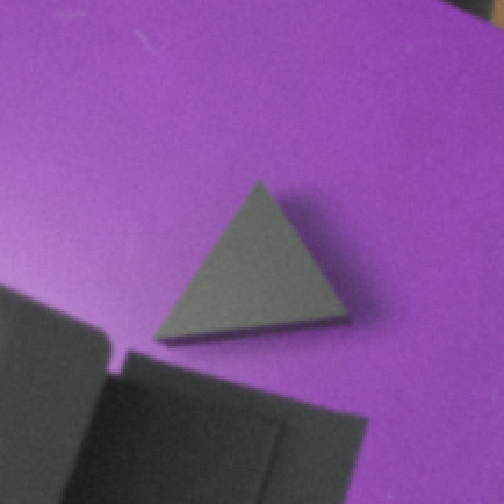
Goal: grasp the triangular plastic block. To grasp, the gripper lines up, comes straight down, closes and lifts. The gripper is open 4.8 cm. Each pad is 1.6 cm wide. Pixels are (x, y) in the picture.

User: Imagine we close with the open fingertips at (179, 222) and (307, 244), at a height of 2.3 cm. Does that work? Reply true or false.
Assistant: false
